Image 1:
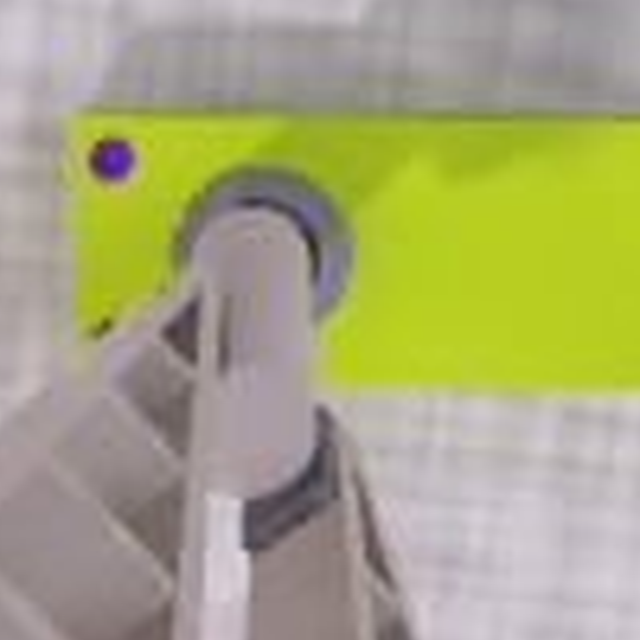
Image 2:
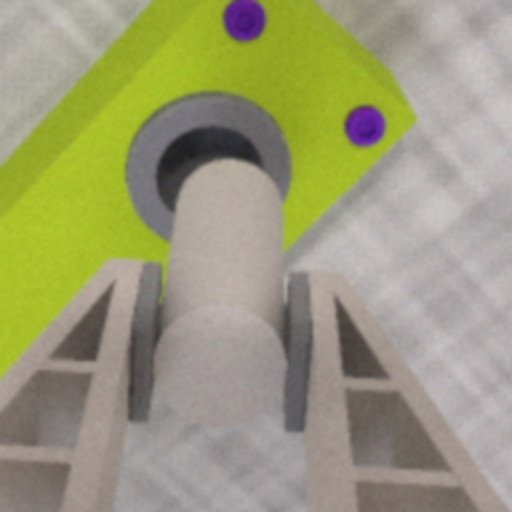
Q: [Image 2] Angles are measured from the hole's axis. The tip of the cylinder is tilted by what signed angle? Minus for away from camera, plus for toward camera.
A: -9.0°
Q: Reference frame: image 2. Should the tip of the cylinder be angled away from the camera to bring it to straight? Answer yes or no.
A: no
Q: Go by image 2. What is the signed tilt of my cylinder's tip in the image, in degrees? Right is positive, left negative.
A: 6.2°
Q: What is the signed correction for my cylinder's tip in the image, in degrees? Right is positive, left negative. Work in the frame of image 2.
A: -6.2°
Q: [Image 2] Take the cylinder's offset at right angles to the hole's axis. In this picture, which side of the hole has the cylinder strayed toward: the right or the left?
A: It has strayed toward the right.
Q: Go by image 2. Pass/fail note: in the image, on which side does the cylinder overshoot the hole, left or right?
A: Right
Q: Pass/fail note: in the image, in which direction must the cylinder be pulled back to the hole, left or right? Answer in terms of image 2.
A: Left
